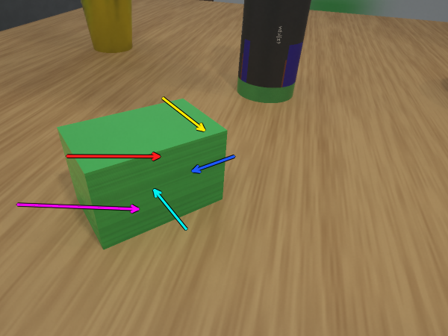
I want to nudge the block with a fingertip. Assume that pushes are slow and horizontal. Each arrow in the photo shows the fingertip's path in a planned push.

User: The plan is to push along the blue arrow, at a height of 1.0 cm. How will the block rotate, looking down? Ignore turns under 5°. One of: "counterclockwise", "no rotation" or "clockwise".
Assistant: no rotation
